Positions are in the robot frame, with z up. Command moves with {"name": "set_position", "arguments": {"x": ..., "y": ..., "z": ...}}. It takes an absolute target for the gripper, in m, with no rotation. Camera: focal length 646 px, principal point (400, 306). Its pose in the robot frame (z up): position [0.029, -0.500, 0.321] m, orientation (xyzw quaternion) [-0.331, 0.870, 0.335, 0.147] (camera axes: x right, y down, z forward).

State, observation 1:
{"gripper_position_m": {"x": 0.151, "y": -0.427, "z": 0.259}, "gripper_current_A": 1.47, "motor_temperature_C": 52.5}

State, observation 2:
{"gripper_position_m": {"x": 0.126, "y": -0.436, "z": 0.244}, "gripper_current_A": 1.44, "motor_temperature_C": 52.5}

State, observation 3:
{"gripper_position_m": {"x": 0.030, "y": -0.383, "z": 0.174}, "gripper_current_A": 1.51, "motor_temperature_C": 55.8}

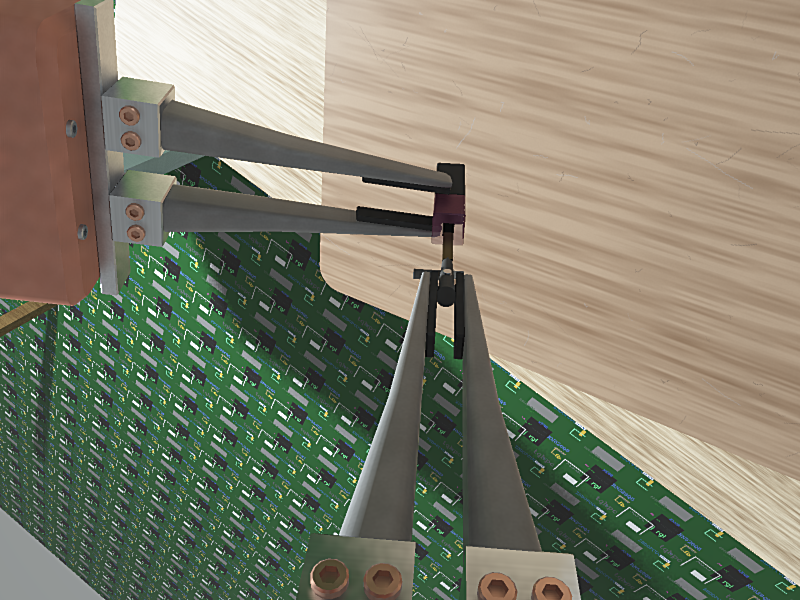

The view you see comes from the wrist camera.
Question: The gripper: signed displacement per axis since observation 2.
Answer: {"x": -0.096, "y": 0.053, "z": -0.070}

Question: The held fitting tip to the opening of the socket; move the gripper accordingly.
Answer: {"name": "set_position", "arguments": {"x": 0.032, "y": -0.382, "z": 0.169}}
